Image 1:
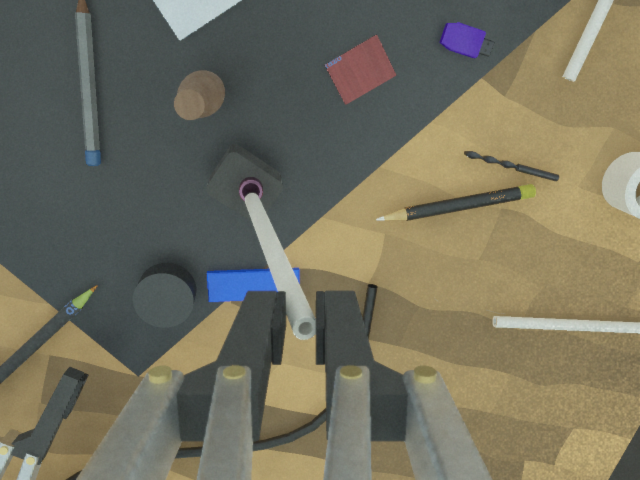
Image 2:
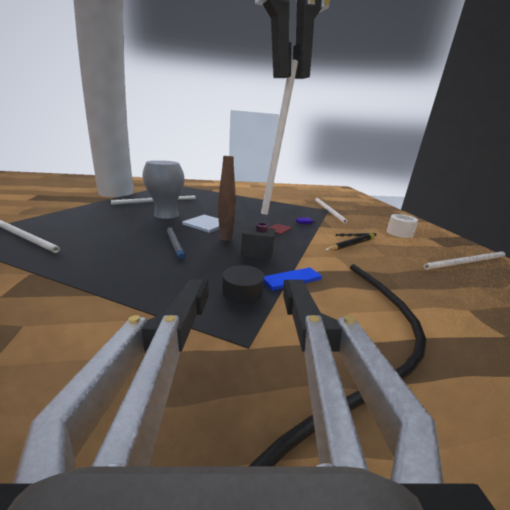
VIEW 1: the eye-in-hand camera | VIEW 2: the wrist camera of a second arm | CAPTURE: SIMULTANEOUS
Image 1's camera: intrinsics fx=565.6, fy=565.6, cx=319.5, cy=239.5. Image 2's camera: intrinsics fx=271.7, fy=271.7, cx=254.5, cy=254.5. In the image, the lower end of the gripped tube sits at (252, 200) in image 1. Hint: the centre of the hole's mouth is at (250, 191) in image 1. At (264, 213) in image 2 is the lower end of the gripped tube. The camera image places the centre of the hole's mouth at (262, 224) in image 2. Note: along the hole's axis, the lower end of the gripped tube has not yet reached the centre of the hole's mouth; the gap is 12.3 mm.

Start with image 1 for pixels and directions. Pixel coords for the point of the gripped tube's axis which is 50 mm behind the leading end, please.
(265, 231)
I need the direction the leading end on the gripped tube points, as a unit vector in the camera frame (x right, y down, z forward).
[-0.22, -0.32, 0.92]
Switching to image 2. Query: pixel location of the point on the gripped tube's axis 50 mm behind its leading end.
(273, 164)
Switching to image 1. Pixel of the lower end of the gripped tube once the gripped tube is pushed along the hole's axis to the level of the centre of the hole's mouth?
(252, 193)
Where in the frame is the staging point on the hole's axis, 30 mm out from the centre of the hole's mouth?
(250, 207)
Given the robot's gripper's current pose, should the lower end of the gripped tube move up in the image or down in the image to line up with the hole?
Up
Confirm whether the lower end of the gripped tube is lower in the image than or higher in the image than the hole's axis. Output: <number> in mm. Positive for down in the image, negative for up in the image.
+1.2
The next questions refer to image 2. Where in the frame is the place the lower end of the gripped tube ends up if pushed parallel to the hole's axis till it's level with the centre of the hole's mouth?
(263, 224)
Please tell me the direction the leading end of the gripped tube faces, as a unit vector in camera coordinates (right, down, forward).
[-0.18, 0.91, 0.38]
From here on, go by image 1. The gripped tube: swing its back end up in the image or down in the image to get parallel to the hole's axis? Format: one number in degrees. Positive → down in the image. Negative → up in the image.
0
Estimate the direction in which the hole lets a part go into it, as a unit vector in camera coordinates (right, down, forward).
[-0.11, -0.32, 0.94]
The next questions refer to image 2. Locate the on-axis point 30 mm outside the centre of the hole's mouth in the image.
(264, 196)
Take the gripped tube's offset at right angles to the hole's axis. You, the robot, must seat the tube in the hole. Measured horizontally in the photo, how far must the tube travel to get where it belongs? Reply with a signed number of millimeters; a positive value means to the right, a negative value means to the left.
-1.1 mm
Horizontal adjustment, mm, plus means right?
-1.1 mm
